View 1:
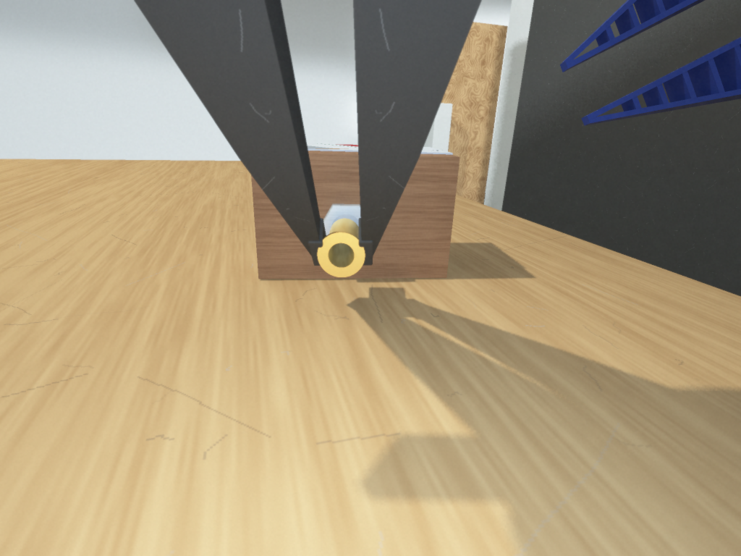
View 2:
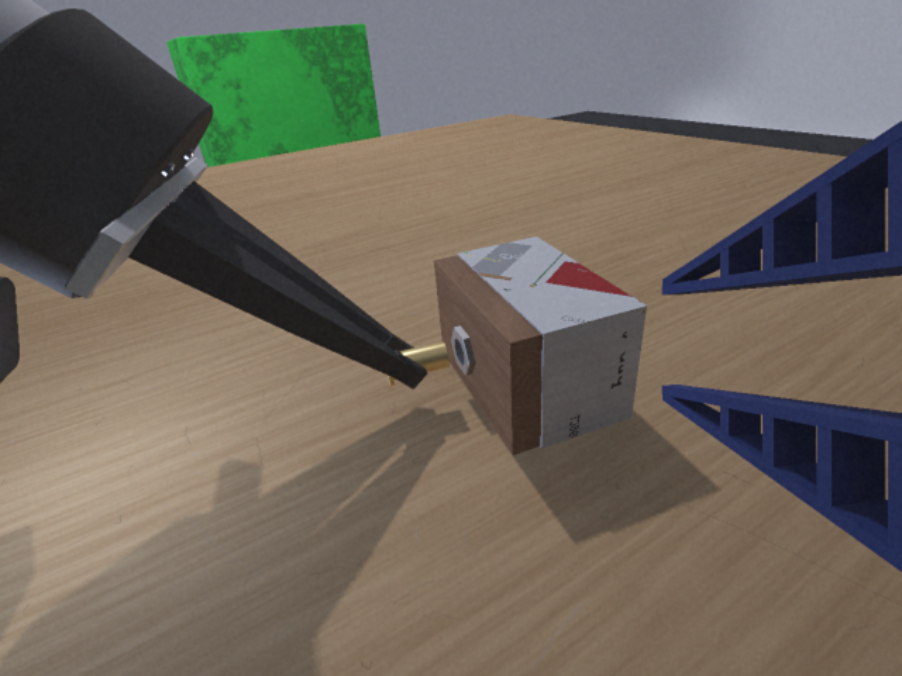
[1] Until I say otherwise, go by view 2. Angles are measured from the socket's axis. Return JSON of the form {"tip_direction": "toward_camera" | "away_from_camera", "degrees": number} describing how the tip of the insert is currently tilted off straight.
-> {"tip_direction": "toward_camera", "degrees": 5}

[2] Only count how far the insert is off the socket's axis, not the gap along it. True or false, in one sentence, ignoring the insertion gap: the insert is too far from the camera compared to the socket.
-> True, it is too far from the camera.
